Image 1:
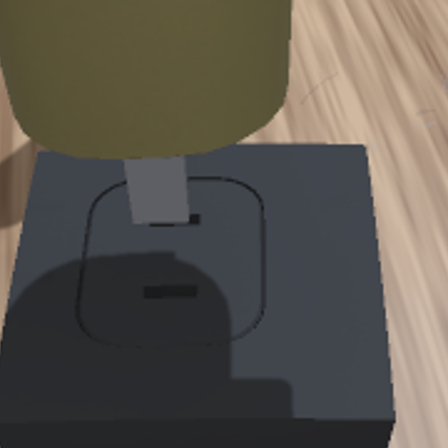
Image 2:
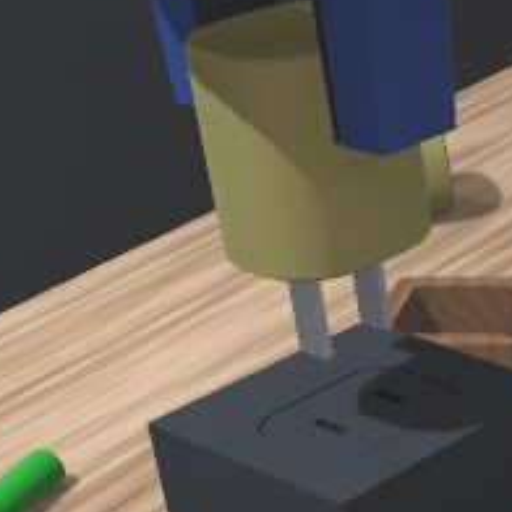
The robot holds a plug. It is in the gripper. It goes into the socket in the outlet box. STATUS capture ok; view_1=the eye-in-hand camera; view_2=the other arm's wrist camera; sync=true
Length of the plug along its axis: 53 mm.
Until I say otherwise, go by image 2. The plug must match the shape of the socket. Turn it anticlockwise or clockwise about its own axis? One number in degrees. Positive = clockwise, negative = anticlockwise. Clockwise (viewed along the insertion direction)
0
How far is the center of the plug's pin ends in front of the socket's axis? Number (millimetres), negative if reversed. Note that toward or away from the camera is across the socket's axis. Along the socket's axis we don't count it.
0
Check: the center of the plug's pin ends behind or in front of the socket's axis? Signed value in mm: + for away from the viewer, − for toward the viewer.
0
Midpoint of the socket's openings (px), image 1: (172, 254)
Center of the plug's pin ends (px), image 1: (164, 182)
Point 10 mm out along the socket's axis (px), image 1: (166, 201)
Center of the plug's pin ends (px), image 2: (347, 340)
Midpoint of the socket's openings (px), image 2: (359, 411)
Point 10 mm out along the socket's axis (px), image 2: (350, 358)
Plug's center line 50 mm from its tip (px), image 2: (297, 45)
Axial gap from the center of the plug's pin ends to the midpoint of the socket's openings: 13 mm
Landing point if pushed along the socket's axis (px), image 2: (359, 411)
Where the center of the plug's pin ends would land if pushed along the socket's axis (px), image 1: (172, 254)
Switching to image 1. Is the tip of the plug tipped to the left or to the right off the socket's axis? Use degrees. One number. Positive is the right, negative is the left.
0
